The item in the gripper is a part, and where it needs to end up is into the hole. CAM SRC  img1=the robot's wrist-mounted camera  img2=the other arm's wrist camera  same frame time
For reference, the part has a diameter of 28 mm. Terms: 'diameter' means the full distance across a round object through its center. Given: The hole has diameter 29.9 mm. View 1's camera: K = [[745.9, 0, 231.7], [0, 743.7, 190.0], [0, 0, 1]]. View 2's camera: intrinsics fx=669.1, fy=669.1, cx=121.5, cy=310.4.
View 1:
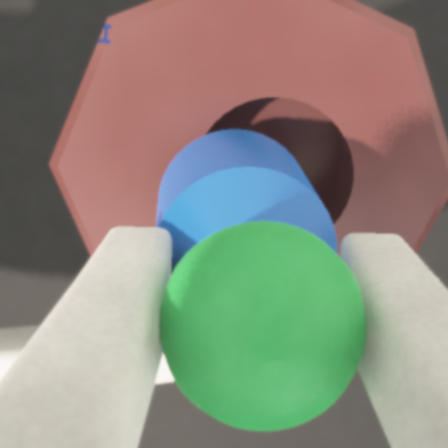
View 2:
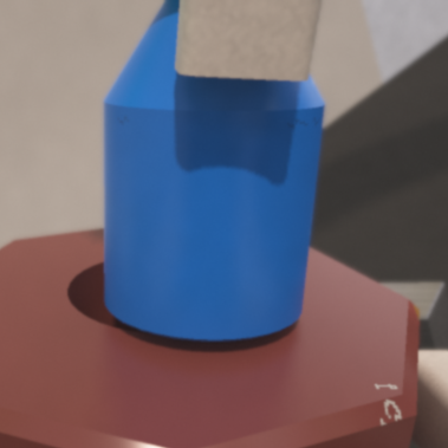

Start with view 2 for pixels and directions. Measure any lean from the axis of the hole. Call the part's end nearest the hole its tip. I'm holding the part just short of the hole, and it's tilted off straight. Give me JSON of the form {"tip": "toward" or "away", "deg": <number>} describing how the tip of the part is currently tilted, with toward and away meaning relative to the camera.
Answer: {"tip": "toward", "deg": 4}

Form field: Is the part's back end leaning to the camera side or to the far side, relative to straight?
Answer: The back end leans 4° to the far side.

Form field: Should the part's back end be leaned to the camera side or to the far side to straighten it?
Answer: The back end should be leaned 4° to the camera side.

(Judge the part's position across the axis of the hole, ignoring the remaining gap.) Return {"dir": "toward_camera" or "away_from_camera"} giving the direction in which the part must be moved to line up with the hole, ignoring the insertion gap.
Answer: {"dir": "away_from_camera"}

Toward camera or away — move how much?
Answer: 7 mm away from the camera.

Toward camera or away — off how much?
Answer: 7 mm toward the camera.

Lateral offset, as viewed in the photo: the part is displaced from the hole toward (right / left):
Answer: Right

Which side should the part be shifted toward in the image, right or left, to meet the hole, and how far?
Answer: Left, 6 mm
